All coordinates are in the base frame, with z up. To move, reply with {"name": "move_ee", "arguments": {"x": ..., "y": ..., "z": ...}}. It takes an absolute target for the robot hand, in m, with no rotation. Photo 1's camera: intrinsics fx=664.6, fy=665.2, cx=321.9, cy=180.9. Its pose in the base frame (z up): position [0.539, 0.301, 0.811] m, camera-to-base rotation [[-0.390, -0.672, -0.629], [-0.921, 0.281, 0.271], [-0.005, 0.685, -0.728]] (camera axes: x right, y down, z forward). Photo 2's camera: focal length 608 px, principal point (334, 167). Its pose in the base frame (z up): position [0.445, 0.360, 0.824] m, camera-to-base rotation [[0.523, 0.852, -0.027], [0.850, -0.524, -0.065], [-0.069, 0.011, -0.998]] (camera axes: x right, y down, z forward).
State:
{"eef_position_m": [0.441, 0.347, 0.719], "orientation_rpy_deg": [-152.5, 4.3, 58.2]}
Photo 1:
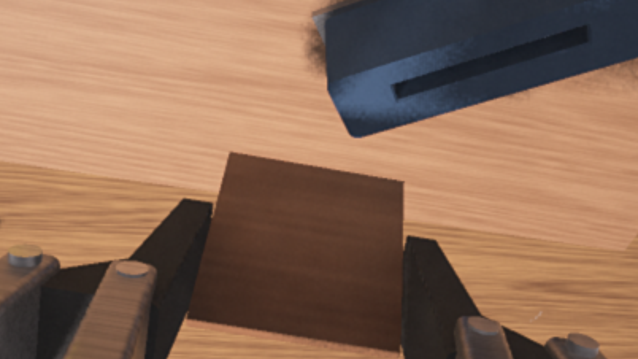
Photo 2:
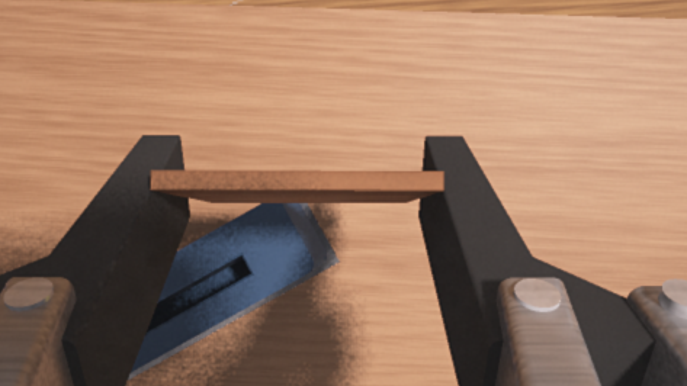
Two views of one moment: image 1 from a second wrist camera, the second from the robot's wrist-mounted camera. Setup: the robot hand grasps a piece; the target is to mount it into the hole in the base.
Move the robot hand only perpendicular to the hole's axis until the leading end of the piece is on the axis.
{"name": "move_ee", "arguments": {"x": 0.445, "y": 0.304, "z": 0.719}}
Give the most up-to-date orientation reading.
[-152.5, 4.3, 58.2]
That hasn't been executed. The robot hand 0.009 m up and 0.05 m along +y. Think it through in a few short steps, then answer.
Now at [0.441, 0.347, 0.719]
Move by [0.000, 0.050, 0.009]
x: 0.441 + 0.000 = 0.441
y: 0.347 + 0.050 = 0.397
z: 0.719 + 0.009 = 0.728
Answer: {"name": "move_ee", "arguments": {"x": 0.441, "y": 0.397, "z": 0.728}}
